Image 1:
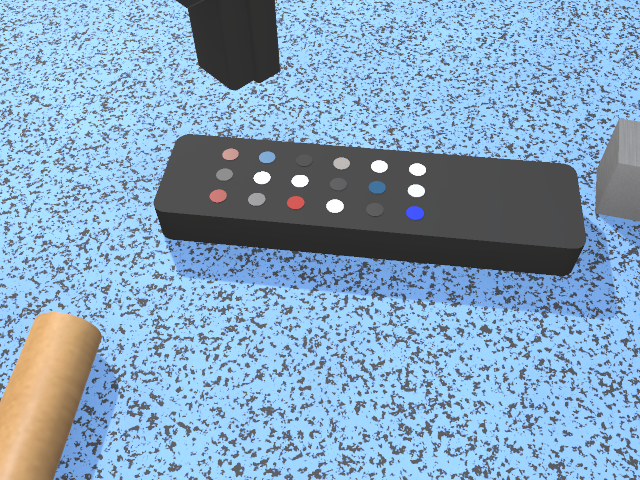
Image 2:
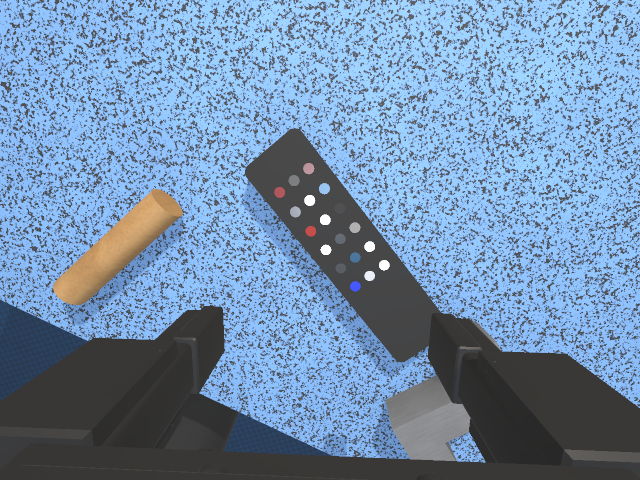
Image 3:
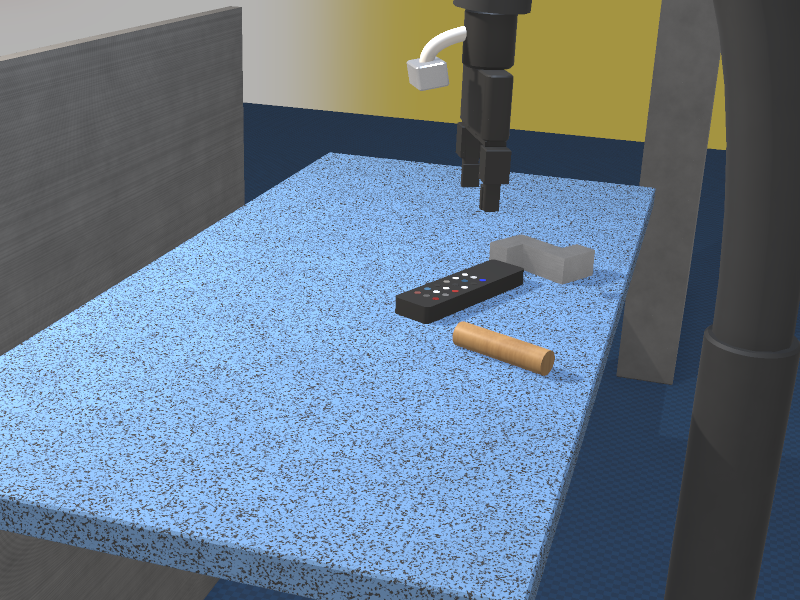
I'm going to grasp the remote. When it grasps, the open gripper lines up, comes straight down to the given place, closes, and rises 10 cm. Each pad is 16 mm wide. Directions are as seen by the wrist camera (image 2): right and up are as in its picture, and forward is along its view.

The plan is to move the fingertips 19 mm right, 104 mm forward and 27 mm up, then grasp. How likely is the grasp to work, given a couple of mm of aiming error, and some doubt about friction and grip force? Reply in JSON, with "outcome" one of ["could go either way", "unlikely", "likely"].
{"outcome": "could go either way"}

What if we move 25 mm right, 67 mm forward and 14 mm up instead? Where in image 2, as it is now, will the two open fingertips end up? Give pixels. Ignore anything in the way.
(301, 272) and (433, 276)

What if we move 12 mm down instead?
(224, 362) and (429, 369)
